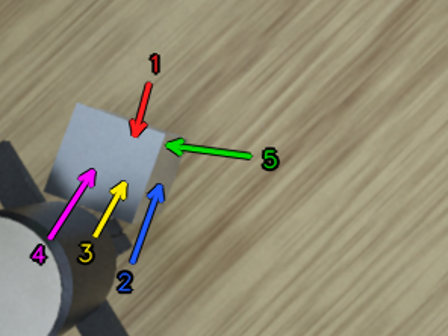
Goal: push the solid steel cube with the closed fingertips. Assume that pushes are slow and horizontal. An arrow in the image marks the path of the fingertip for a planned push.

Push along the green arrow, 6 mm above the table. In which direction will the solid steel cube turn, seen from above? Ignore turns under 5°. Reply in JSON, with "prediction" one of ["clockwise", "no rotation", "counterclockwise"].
{"prediction": "counterclockwise"}
